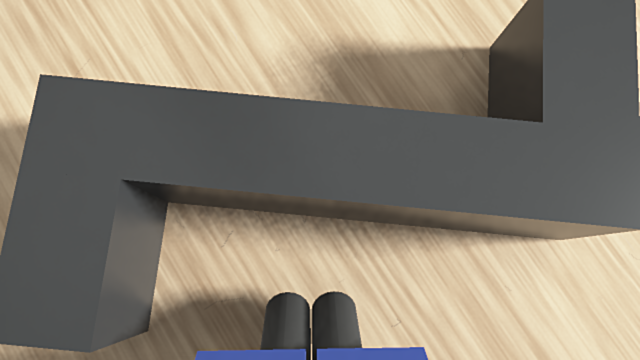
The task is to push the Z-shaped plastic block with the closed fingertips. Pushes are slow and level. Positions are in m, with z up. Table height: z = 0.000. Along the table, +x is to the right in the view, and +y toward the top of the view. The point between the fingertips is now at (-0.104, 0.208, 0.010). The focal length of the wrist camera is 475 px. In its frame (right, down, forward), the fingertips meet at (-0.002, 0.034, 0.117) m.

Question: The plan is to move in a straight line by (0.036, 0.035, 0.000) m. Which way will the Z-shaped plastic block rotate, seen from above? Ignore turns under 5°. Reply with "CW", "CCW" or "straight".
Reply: CCW

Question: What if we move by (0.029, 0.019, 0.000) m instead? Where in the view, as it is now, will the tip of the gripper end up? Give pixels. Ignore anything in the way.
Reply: (426, 239)
